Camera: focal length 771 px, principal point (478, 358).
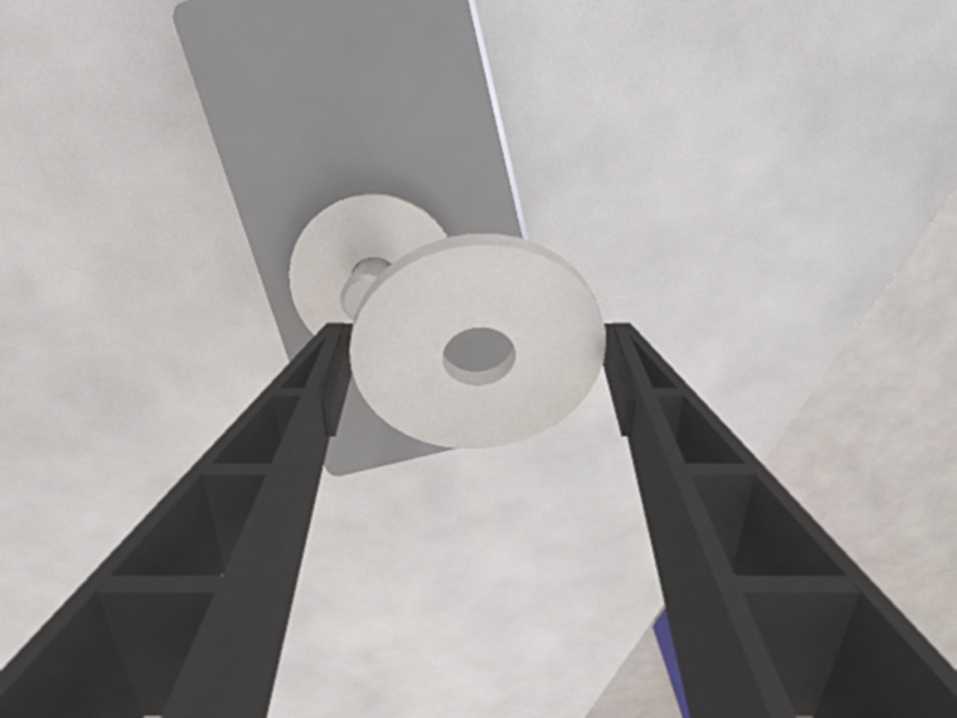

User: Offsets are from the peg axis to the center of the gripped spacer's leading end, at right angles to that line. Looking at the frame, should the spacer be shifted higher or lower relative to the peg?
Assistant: Lower
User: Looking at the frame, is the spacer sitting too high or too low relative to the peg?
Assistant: Too high
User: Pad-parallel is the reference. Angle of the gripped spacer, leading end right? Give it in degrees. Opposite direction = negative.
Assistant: -4
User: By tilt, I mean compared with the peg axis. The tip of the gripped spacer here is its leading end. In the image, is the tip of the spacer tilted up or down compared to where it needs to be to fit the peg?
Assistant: up
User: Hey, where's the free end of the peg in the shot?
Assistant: (365, 301)
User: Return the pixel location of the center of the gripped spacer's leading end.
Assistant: (477, 343)
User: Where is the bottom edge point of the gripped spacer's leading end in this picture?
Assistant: (474, 434)
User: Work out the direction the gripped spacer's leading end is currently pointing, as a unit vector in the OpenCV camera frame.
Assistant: [-0.07, -0.61, 0.79]
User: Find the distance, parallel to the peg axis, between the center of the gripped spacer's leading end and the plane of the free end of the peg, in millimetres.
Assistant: Hard to tell when looking along the axis: about 45 to 66 mm. A side view would help.
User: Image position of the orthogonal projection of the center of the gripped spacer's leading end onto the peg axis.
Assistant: (336, 360)
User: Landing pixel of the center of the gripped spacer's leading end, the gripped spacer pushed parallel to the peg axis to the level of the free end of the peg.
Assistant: (472, 288)
